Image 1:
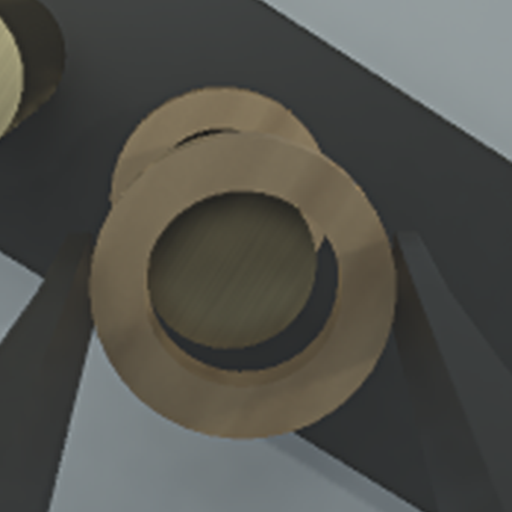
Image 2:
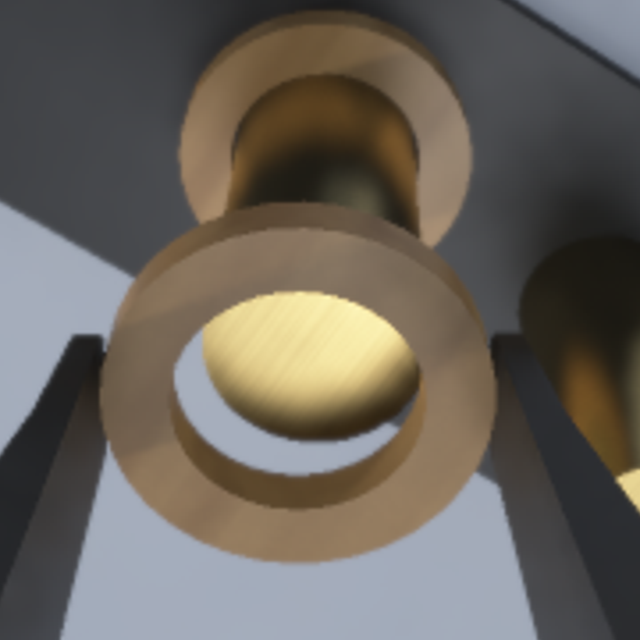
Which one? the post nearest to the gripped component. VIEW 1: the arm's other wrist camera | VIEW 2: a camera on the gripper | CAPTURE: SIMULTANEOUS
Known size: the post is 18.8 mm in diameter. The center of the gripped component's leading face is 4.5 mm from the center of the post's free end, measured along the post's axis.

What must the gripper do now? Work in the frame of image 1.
Tilt the gripped component's tail end 2° right, pivoting on its leading end. Move the gripped component 1.3 mm left and 0.6 mm up in the image. Then slide it straight on.
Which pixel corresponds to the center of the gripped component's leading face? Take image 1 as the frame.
x=242, y=278
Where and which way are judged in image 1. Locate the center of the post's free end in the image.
x=229, y=262
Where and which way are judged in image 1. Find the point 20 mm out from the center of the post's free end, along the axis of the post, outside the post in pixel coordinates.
x=235, y=313
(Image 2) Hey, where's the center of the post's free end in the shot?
x=315, y=348
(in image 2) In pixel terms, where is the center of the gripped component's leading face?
x=297, y=371
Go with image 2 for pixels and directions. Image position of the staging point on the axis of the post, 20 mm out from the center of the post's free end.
x=307, y=497
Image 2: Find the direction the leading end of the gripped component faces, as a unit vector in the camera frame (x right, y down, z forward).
[0.01, -0.41, 0.91]
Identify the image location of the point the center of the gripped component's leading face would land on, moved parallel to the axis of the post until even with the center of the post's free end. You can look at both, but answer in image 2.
x=299, y=342
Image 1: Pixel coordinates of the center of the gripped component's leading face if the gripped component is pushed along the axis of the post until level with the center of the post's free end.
x=241, y=267
